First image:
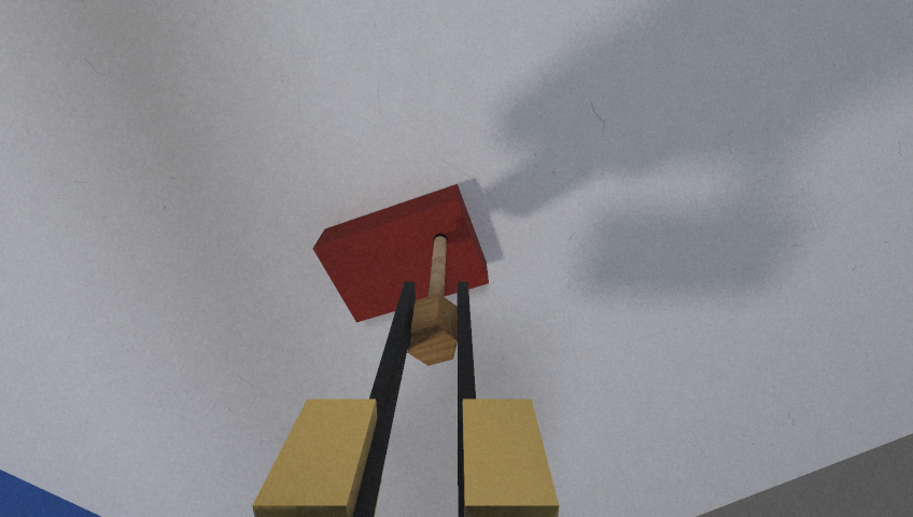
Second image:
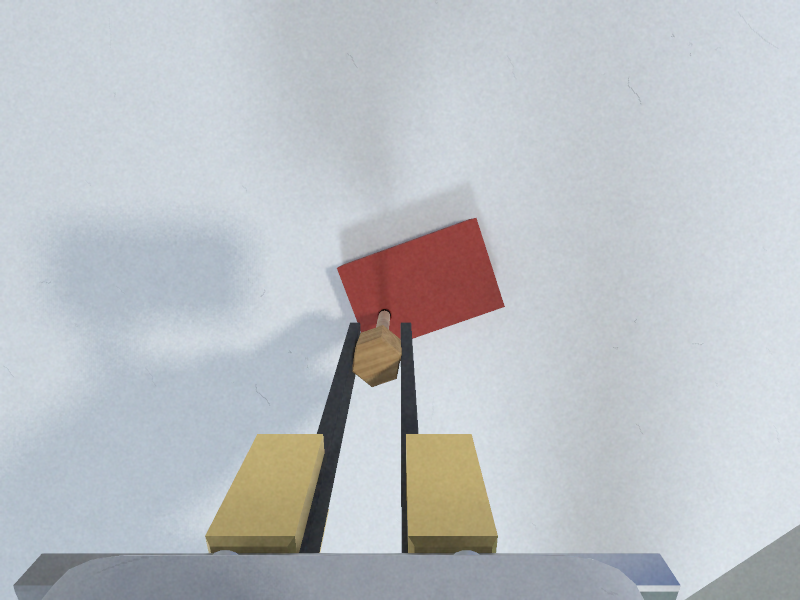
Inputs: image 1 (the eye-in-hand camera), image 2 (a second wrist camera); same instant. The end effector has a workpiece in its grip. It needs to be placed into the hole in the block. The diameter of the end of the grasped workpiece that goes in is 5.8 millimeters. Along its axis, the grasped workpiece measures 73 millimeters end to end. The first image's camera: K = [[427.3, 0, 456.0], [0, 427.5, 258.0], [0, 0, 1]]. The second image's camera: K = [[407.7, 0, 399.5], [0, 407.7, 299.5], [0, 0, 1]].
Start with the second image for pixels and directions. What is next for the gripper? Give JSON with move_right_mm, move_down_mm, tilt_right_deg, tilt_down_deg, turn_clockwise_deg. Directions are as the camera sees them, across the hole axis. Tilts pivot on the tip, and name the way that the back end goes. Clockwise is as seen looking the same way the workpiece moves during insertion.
{"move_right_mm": 0.0, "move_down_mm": -0.2, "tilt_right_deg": 0, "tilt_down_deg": 0, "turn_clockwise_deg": 0}
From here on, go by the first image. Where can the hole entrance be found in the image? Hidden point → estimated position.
(440, 240)
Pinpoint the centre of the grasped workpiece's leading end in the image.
(440, 241)
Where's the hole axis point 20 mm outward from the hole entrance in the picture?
(438, 261)
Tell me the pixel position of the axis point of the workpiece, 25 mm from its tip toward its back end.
(438, 268)
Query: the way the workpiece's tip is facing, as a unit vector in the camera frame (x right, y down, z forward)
[0.00, -0.49, 0.87]
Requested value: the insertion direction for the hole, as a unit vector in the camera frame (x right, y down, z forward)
[0.00, -0.49, 0.87]
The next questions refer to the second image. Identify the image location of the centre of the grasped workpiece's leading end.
(384, 316)
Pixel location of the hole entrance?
(384, 315)
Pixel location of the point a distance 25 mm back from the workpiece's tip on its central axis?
(382, 327)
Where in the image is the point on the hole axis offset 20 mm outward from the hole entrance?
(383, 324)
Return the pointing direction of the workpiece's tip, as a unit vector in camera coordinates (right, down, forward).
[0.00, -0.17, 0.99]
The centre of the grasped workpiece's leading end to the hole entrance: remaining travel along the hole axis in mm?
1.5 mm
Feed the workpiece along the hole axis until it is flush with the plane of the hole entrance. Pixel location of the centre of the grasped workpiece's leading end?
(384, 315)
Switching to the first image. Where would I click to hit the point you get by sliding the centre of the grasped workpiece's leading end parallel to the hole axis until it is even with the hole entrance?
(440, 240)
